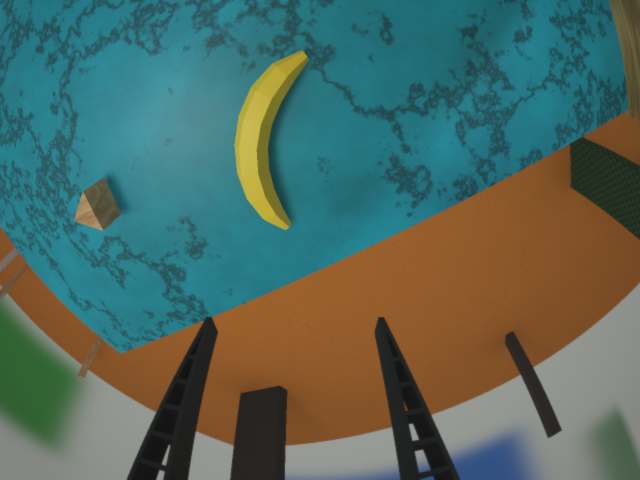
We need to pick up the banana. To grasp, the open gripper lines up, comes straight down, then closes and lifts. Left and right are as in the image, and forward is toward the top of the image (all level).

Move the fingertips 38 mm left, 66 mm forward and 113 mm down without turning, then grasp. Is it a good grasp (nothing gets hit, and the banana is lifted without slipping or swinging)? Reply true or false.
false

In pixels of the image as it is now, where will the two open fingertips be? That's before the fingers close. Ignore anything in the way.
[196, 158] and [307, 152]
